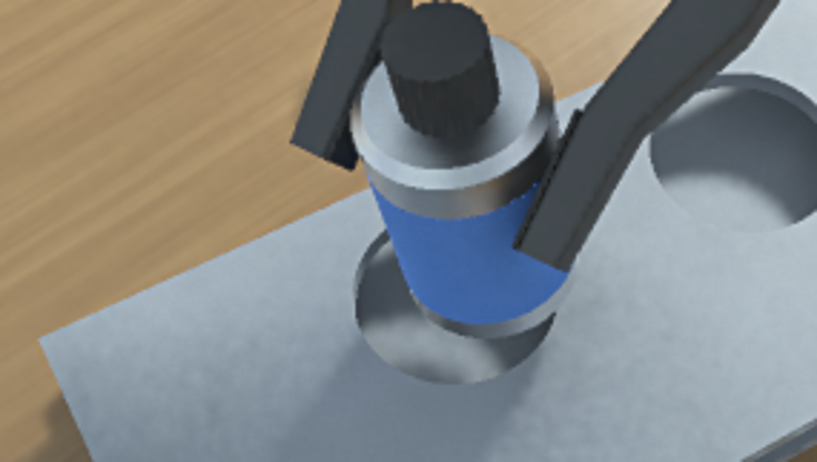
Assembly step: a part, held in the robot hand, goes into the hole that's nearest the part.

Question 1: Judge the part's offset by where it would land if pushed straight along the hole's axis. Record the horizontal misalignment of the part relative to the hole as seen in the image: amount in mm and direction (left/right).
7.1 mm right

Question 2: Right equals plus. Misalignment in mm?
7.1 mm

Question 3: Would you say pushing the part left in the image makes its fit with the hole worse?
No

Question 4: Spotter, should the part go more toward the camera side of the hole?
Yes

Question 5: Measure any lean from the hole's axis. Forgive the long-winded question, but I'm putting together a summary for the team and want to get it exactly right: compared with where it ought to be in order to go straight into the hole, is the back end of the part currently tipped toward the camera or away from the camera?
Away

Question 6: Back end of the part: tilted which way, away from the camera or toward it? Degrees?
Away from the camera, 4°

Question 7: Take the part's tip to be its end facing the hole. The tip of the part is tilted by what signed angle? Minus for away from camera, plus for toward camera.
+4°

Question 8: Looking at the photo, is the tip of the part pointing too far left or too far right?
It's pointing too far right.
